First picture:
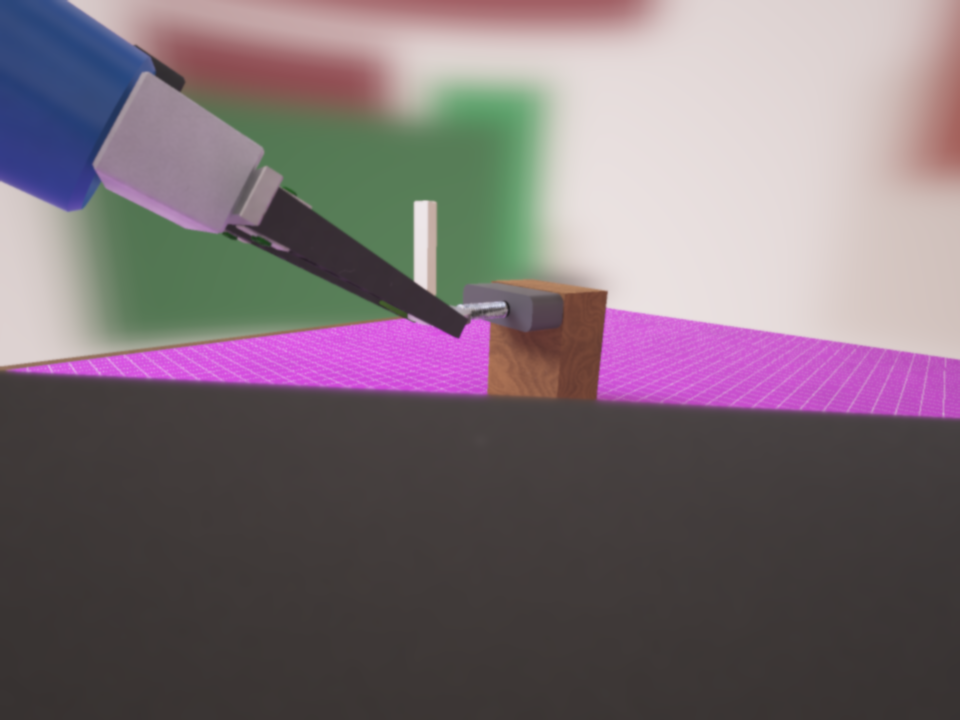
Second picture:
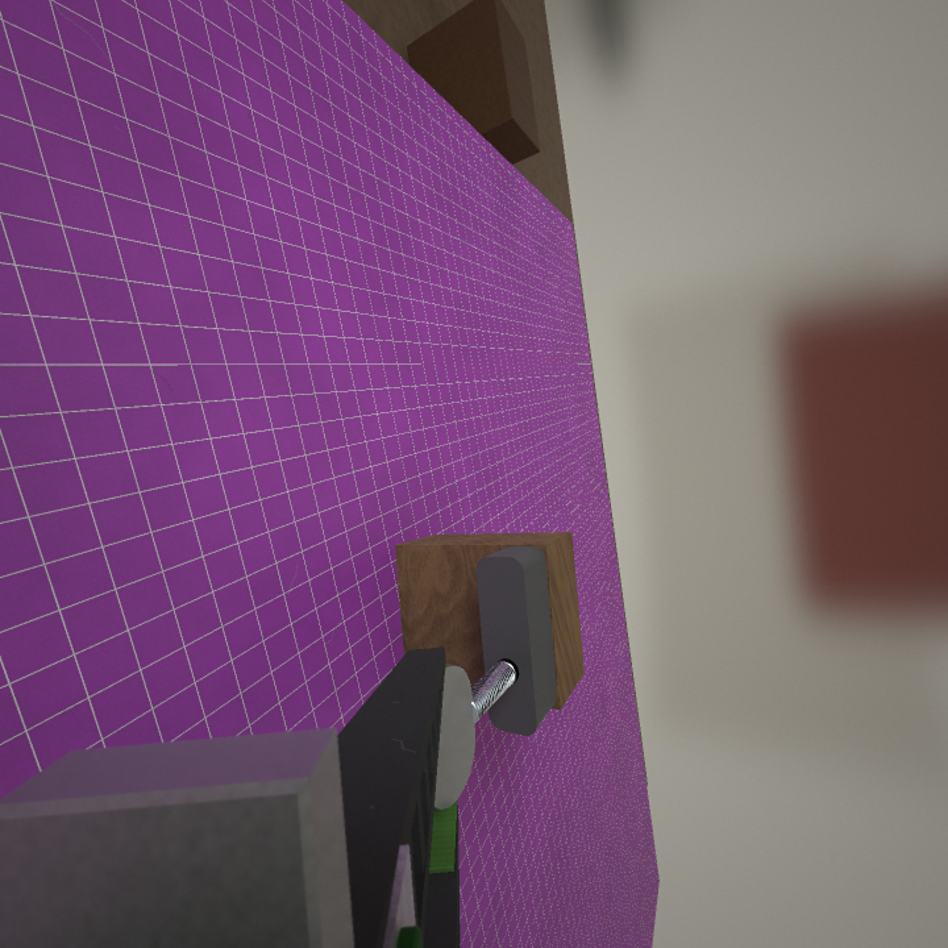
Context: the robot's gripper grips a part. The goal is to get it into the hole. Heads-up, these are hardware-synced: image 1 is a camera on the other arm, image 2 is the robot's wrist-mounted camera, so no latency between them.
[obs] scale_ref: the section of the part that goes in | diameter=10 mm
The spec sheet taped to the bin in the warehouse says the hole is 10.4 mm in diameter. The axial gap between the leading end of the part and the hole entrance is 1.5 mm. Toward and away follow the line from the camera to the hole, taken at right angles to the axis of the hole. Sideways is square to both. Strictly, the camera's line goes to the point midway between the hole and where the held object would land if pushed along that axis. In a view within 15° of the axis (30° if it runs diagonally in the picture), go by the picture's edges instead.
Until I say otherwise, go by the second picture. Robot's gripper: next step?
It's lined up and straight, so guide it straight in.
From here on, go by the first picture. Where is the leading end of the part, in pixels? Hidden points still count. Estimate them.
(503, 309)
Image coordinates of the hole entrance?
(504, 309)
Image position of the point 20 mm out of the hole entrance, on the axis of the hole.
(478, 311)
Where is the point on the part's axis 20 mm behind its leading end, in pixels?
(476, 311)
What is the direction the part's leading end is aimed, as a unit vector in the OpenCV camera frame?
[0.81, -0.12, 0.57]
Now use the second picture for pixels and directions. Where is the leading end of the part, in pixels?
(505, 672)
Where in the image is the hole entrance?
(507, 671)
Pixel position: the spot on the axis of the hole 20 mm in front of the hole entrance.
(484, 693)
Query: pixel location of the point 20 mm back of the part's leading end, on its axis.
(482, 695)
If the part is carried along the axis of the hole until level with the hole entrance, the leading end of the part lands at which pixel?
(507, 671)
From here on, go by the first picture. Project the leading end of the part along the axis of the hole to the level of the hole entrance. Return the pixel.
(505, 309)
